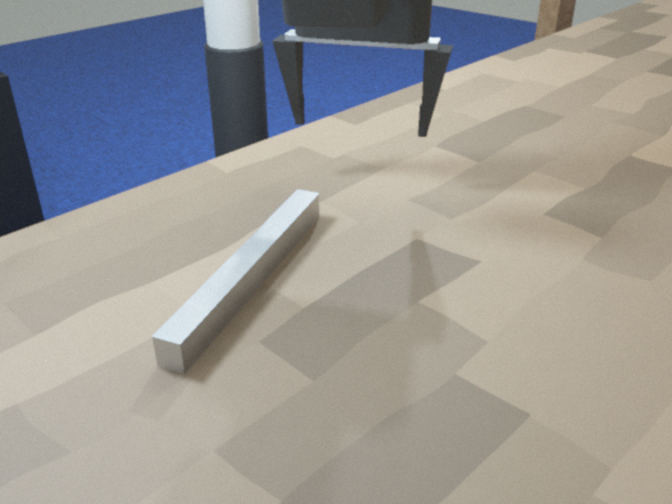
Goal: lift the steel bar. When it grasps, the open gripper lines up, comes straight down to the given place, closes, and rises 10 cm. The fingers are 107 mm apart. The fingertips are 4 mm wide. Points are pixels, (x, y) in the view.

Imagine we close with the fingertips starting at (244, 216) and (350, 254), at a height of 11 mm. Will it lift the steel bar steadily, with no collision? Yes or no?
No
